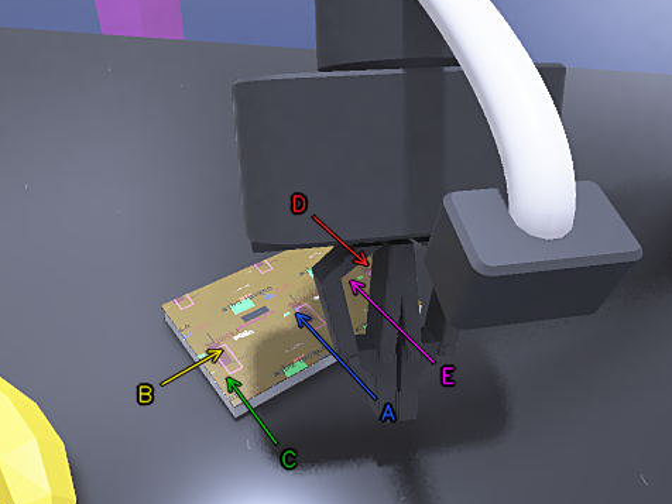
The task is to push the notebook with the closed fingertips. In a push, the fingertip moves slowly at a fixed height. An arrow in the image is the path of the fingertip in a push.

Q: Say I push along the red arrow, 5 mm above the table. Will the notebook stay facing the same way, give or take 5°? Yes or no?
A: No
